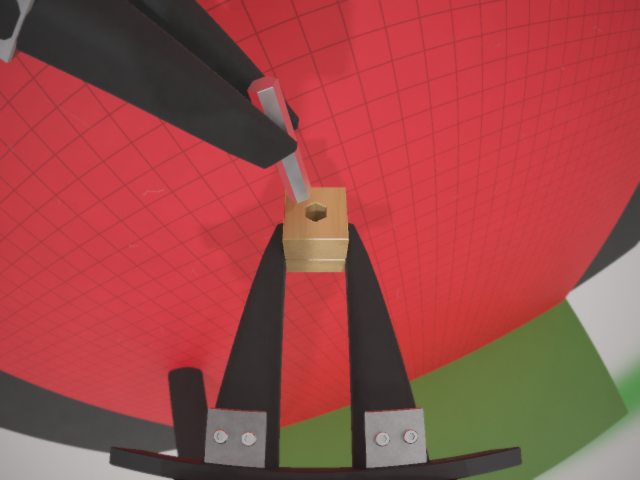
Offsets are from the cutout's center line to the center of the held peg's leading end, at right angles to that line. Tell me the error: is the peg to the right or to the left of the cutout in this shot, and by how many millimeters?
To the left, 4.9 millimeters

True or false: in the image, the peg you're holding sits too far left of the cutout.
True

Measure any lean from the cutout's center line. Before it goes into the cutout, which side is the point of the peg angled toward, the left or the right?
It's angled toward the right.

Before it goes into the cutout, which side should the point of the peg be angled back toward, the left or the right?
It should be angled back toward the left.

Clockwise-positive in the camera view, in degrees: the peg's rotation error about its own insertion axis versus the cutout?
12°

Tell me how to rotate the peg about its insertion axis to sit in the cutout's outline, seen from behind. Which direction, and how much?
Counterclockwise, 12 degrees
